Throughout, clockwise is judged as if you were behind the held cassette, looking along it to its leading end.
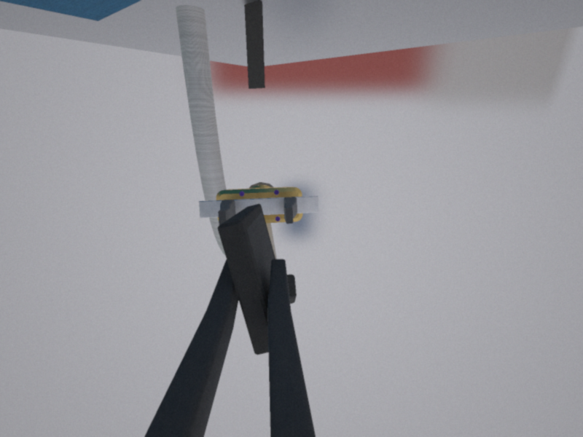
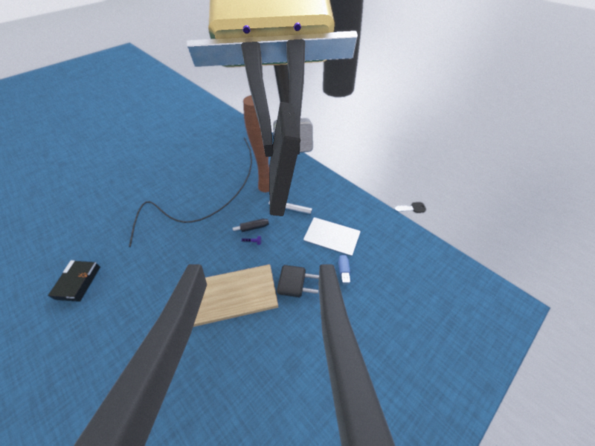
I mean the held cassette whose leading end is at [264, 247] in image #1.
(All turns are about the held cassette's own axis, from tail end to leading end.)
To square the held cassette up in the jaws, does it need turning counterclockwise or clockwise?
clockwise
